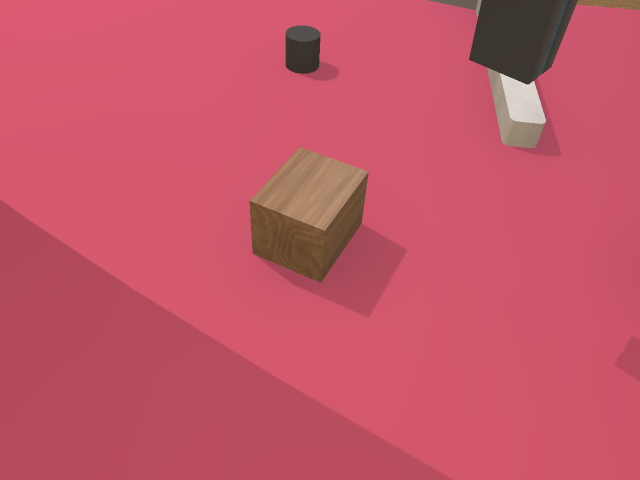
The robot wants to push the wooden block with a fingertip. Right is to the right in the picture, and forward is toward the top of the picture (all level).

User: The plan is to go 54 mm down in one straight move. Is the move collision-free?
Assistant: Yes
